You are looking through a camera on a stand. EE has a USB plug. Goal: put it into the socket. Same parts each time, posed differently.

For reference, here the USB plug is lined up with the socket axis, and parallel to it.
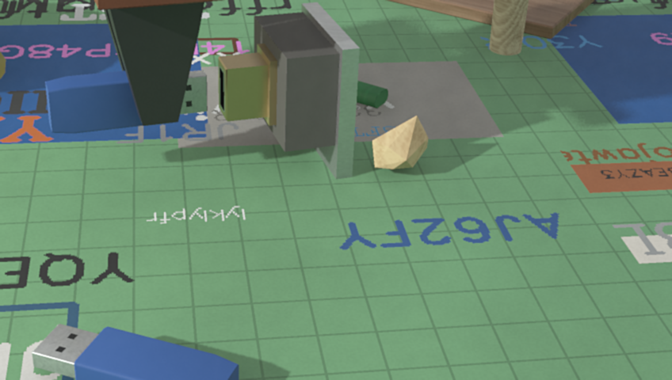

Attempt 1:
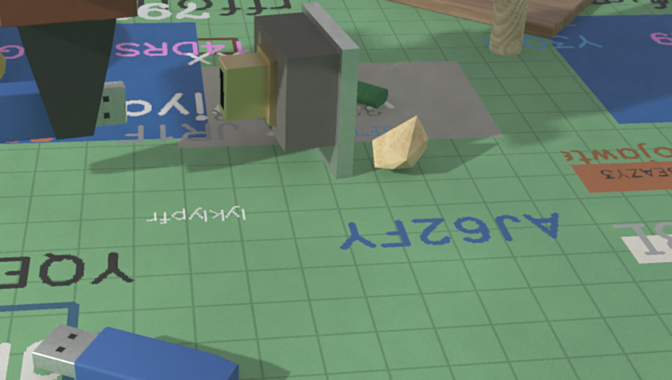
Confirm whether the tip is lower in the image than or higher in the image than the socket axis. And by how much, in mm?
0.9 mm lower
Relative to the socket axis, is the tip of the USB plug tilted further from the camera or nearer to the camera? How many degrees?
0 degrees
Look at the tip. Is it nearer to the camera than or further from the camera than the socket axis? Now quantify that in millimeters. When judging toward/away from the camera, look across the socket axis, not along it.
2.2 mm nearer
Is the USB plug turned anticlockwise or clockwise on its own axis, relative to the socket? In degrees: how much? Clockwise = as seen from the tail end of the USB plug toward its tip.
0 degrees
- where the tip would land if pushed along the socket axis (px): (224, 91)
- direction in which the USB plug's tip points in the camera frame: [0.94, -0.11, 0.31]
